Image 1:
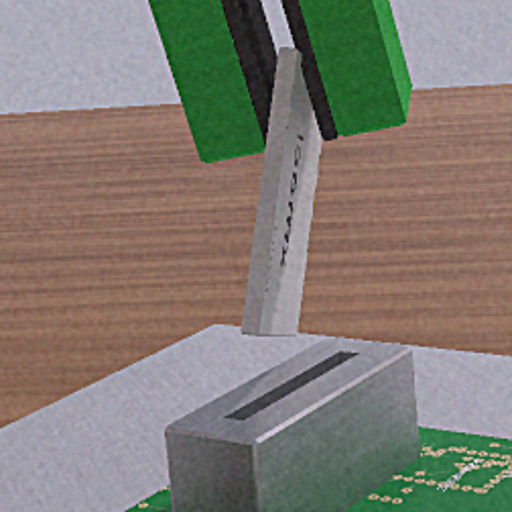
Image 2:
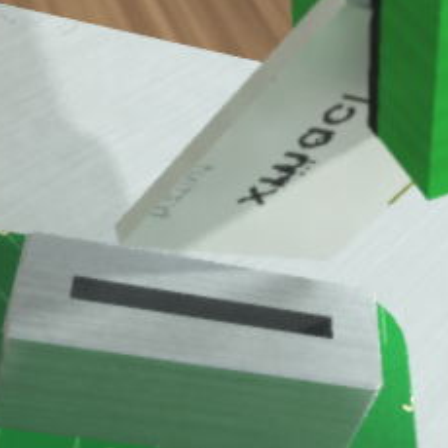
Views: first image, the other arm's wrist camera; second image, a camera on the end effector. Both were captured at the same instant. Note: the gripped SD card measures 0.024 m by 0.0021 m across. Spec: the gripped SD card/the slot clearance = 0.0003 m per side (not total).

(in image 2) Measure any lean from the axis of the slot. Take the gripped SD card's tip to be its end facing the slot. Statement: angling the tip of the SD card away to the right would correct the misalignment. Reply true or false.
true
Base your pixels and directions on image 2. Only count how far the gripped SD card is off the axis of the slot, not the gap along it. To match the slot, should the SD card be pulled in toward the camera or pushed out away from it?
Pulled in
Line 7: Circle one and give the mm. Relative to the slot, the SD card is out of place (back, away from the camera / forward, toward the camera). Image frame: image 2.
Back, away from the camera, 3.4 mm
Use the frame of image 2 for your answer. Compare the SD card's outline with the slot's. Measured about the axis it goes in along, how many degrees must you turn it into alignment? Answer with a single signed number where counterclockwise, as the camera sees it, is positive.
-22.7 degrees
